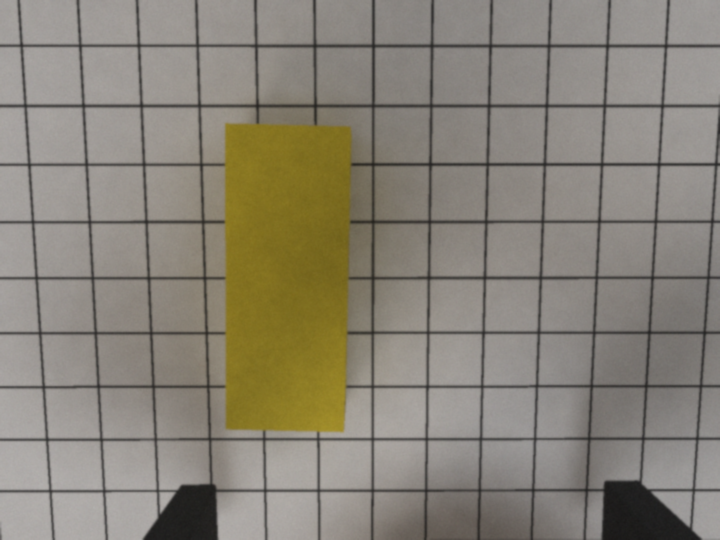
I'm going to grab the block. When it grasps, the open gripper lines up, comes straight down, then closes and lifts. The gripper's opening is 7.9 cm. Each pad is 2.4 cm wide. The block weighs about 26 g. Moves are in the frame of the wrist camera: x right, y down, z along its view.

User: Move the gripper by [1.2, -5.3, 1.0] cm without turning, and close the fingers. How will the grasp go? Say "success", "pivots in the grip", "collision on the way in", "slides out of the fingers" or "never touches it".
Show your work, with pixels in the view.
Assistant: Open fingertips: [282, 281] and [638, 278]
Their height above the table: 0.7 cm
Way in: a finger hits the block at [274, 346].
Answer: collision on the way in
